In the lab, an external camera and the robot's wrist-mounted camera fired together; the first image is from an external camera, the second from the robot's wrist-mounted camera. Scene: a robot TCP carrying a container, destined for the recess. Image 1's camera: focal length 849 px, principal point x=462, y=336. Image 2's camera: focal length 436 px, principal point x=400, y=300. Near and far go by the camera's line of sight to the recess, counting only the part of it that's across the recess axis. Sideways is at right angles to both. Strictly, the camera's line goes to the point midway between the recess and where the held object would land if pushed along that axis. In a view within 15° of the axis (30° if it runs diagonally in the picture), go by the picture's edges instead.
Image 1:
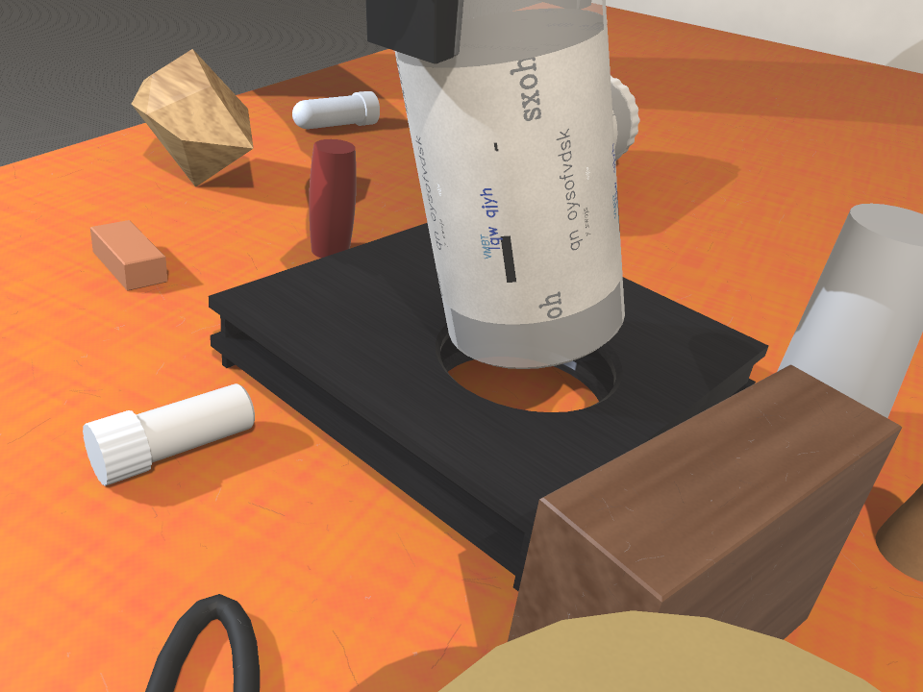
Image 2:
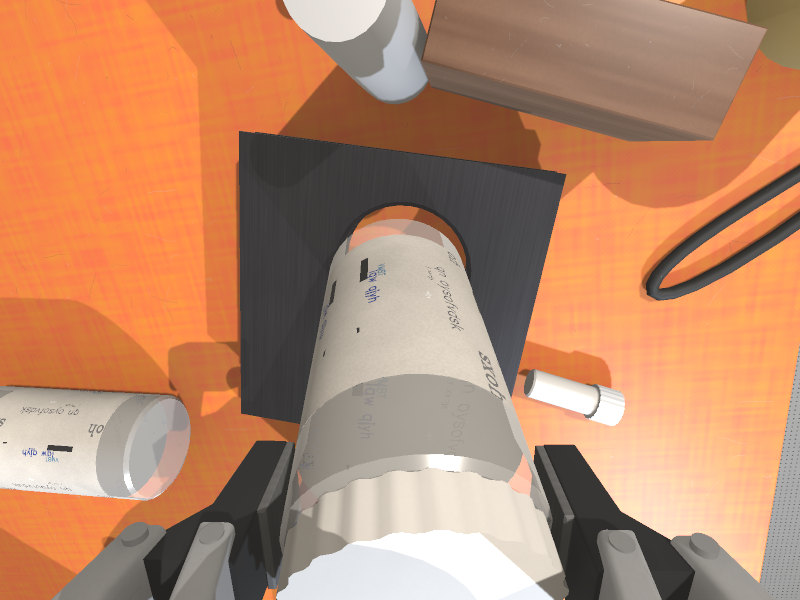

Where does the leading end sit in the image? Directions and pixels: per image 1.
x=536, y=321
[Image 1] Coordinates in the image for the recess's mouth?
x=529, y=354
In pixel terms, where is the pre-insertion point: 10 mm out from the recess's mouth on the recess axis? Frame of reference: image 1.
x=533, y=331
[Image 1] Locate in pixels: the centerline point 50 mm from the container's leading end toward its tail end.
x=519, y=191
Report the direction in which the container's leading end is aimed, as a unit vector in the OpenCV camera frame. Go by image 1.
[0.15, 0.84, 0.52]
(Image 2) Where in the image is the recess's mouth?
x=401, y=271
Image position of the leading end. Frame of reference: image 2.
x=396, y=280
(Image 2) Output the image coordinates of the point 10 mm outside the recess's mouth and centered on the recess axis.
x=399, y=277
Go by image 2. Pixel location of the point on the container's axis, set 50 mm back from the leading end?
x=401, y=347
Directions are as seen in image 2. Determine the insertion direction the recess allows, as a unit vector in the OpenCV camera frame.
[0.12, -0.34, 0.93]
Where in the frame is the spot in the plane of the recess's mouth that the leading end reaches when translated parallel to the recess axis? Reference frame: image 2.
x=400, y=271
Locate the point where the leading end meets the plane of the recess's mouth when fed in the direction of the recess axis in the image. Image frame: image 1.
x=529, y=353
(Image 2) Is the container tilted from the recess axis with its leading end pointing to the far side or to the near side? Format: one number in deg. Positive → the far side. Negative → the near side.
-9
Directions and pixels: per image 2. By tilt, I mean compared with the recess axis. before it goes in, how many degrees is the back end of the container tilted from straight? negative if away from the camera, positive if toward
-9°
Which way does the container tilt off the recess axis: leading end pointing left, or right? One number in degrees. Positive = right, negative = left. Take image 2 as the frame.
-13
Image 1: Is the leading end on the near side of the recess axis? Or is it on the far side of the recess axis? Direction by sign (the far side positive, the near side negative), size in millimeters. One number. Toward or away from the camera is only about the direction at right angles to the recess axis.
0.7
